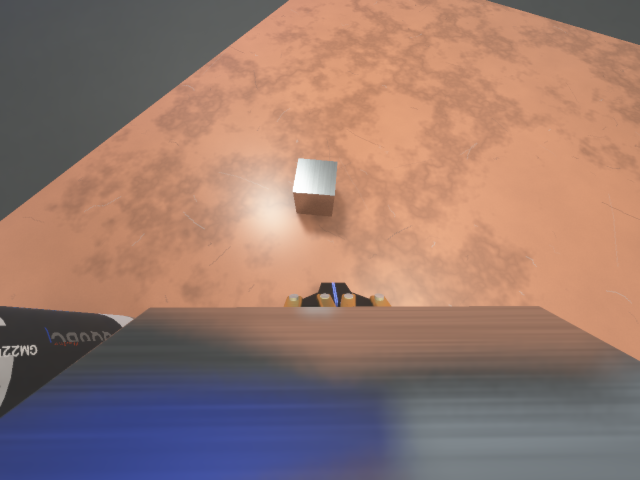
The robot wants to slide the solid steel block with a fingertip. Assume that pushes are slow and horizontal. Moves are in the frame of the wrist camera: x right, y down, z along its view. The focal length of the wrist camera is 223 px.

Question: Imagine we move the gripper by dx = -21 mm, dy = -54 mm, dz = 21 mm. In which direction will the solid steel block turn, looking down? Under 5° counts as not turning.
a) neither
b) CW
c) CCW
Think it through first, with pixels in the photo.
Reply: The push goes from [333, 289] to [301, 204].
In the photo, it goes mostly up.
The center of mass is at [315, 188]. Projected to the push's height, it's at [315, 195].
The push's line passes left of the center of mass.
Pushing up, left of the center of mass, turns it clockwise.
Answer: b

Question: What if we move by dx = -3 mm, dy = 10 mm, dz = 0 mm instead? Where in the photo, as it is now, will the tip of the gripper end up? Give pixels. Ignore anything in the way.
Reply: [327, 306]

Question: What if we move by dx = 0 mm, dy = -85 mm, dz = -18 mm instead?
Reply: [335, 132]
